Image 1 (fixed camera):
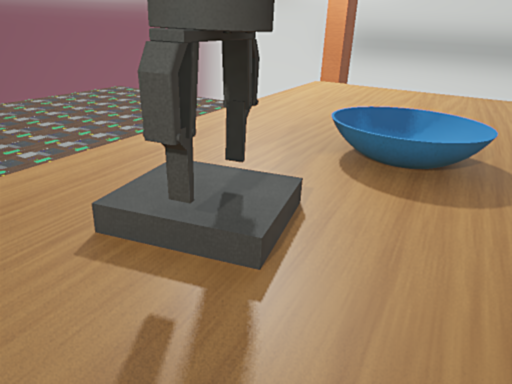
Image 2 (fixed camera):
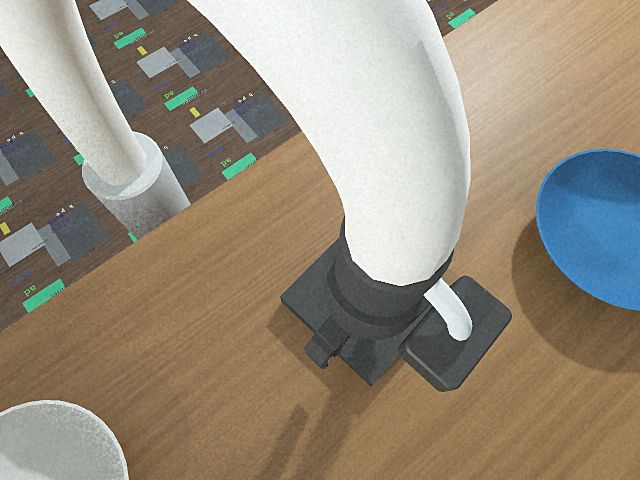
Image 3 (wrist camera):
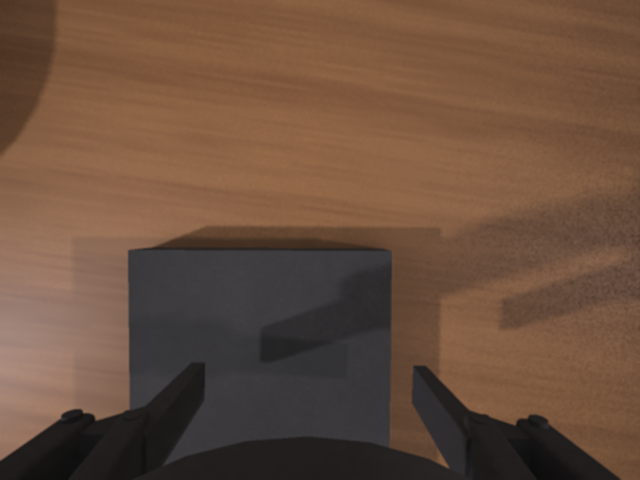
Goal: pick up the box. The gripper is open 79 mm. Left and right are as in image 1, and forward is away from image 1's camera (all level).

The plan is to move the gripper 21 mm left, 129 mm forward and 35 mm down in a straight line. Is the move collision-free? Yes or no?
No
